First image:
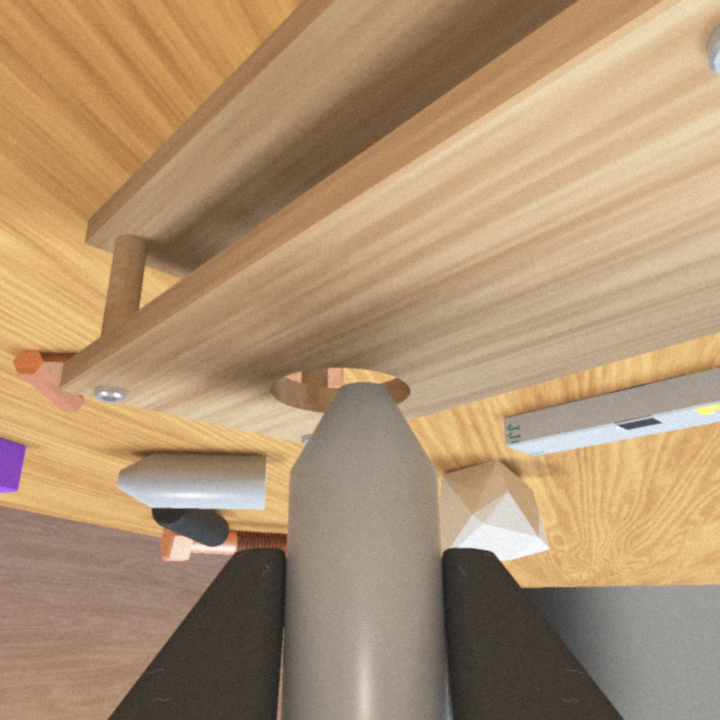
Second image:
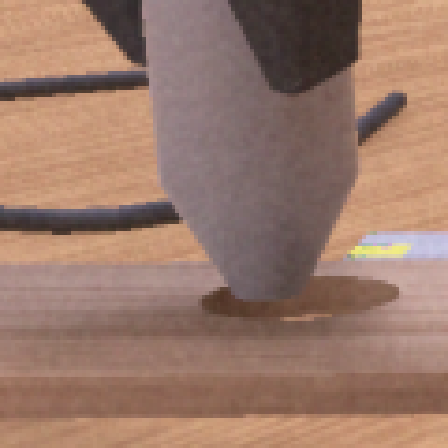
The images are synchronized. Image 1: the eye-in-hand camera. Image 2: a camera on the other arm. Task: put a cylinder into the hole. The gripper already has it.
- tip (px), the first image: (362, 390)
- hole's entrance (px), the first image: (340, 393)
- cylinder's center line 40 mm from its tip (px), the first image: (364, 694)
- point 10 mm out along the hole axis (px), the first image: (340, 459)
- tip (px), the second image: (269, 293)
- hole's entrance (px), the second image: (300, 296)
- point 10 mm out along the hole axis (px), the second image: (293, 202)
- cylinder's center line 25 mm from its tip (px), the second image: (249, 54)
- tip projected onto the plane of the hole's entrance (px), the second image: (269, 294)
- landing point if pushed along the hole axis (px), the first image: (362, 389)

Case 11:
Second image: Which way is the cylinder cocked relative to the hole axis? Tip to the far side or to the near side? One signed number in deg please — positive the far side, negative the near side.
0

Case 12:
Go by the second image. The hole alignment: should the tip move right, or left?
right

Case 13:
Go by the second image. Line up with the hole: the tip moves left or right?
right

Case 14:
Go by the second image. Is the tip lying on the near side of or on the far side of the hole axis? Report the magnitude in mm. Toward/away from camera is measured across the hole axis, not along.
far side, 2.0 mm

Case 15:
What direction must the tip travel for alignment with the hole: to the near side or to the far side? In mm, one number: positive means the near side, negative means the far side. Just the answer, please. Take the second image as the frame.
2.0
